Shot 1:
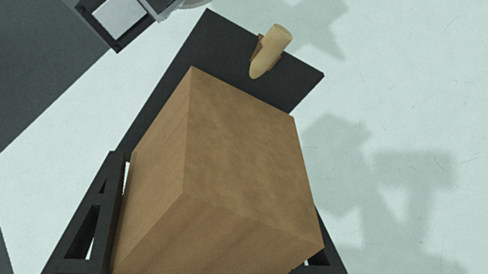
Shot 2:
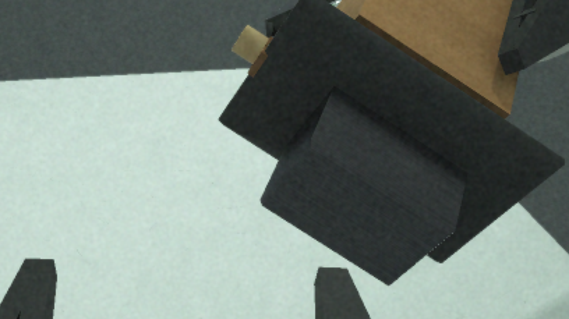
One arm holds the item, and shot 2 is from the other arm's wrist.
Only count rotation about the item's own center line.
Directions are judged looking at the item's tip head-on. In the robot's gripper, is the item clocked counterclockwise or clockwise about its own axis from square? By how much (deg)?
counterclockwise, 29°
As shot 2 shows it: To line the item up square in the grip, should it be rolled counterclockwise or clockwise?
clockwise
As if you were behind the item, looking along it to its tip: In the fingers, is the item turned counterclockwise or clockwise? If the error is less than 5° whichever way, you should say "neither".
clockwise
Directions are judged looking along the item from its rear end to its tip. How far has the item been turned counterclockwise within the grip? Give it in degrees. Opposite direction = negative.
-29
